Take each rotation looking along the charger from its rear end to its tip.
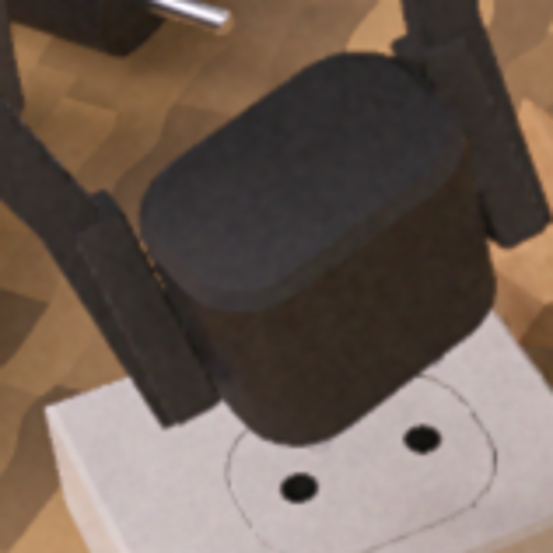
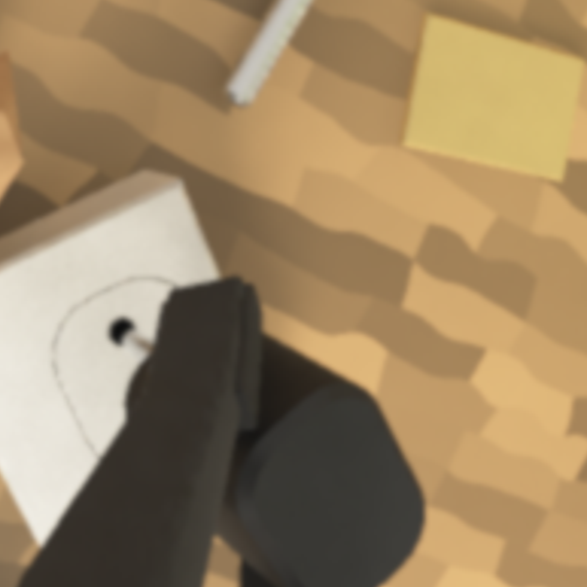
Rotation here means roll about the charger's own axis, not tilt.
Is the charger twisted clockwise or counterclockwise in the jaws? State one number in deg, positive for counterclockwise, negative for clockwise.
10.7
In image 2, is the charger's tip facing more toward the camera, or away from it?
away
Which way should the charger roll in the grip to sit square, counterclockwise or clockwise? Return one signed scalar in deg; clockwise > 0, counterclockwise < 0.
10.7
